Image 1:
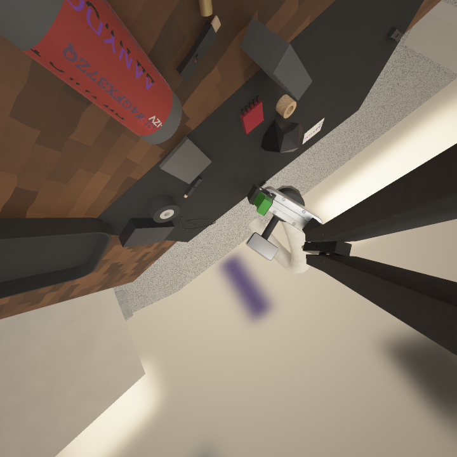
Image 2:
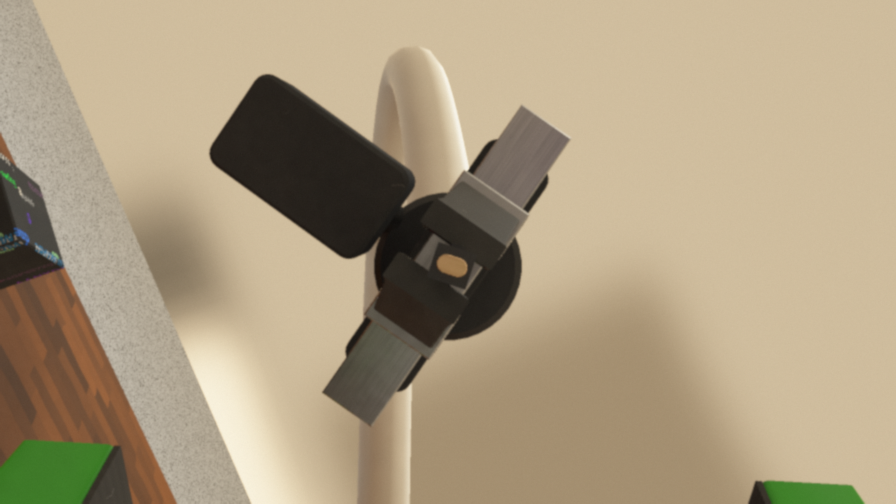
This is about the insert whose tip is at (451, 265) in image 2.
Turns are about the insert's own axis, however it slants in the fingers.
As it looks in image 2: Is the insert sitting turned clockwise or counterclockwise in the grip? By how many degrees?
Counterclockwise, 16.3°
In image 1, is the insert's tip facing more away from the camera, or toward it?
Away
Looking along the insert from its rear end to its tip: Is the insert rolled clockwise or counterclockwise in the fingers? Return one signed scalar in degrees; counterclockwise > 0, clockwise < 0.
-16.3
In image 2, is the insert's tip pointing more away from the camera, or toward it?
Toward
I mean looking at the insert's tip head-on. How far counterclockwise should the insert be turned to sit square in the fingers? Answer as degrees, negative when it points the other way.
-16.3
